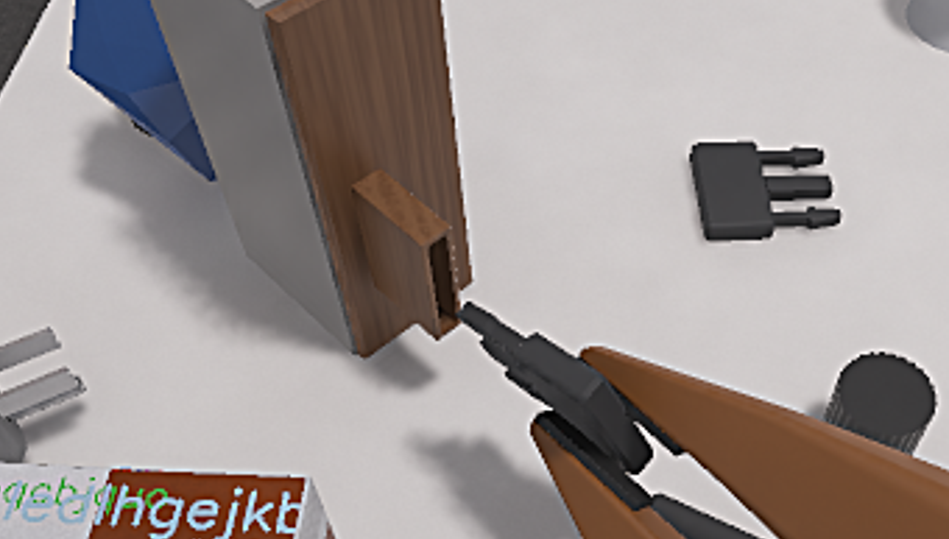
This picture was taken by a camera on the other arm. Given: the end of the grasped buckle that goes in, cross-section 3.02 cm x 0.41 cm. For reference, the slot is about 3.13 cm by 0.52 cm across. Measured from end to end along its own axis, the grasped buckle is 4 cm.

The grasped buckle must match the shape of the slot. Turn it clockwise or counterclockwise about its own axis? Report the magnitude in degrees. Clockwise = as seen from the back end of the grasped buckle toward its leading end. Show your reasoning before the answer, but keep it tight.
Across its leading end, its midline runs from [483, 349] to [496, 334]
Matched to the slot, that would run from [482, 347] to [496, 336]
So it's rolled about 16° counterclockwise
Answer: clockwise, 16 degrees
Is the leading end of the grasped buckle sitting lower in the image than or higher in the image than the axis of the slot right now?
lower
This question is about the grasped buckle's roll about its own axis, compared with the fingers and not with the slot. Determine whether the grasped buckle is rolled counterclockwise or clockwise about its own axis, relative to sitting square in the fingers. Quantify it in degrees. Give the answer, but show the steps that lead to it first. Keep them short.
Across its leading end, its midline runs from [483, 349] to [496, 334]
Square in the fingers, that would run from [485, 350] to [493, 333]
So it's rolled about 27° clockwise
Answer: clockwise, 27 degrees
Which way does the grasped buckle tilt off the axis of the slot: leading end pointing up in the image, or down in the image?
down
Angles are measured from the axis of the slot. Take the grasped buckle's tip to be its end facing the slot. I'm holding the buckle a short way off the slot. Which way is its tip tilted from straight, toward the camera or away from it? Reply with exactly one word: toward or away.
away
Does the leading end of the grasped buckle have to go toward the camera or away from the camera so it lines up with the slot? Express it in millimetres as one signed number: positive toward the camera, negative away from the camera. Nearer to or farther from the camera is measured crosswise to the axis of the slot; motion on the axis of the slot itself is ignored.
-4.2
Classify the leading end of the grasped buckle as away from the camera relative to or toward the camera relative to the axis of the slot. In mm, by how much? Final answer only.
toward, 4.2 mm
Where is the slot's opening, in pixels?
[443, 287]
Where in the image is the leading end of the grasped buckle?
[489, 341]
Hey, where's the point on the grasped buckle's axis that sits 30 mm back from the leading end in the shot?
[587, 407]
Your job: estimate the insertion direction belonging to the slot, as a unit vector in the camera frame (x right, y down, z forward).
[-0.72, -0.60, 0.34]
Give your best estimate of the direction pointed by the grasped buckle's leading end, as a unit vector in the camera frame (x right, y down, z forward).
[-0.72, -0.46, 0.52]
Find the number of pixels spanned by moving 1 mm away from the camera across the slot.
2.4
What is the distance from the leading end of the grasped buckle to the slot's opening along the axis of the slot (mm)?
19.8 mm
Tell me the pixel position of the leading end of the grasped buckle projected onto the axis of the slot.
[504, 338]
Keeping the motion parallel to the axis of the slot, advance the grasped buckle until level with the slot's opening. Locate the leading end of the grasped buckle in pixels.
[428, 289]
